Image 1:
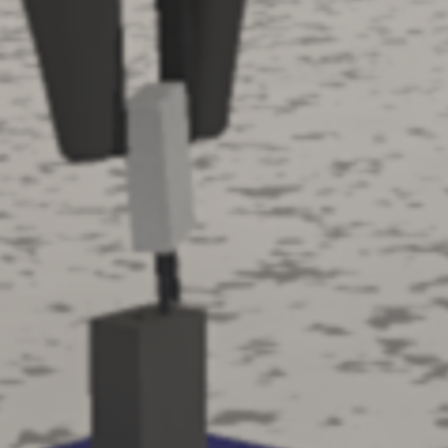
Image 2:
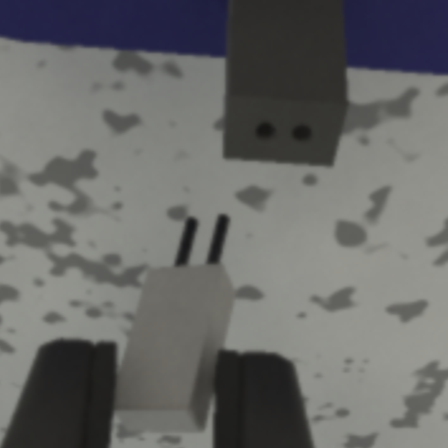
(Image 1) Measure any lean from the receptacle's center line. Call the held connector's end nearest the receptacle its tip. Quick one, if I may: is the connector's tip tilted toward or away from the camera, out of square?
Away
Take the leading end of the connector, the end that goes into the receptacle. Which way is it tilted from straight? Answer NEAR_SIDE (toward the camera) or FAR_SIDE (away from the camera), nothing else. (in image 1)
FAR_SIDE
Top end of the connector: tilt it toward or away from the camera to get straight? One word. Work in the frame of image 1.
away
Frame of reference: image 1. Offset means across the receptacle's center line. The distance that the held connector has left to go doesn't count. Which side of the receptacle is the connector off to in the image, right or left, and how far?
Right, 2.5 mm
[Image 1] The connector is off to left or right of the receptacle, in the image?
Right
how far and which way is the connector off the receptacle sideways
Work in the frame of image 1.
2.5 mm right
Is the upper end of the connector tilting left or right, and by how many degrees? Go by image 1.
Left, 4 degrees
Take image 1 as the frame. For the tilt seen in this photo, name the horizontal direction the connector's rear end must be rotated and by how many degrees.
Right, 4°
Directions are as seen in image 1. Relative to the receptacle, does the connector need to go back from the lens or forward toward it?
Back from the lens, 11.1 mm.
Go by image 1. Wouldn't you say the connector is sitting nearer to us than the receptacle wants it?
Yes
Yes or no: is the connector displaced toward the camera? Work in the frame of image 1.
Yes
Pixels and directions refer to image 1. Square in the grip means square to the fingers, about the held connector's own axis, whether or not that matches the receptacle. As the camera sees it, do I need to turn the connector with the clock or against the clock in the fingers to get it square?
with
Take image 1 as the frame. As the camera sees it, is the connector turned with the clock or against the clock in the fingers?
against
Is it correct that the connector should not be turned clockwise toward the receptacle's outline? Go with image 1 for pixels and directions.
No
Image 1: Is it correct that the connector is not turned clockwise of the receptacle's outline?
Yes
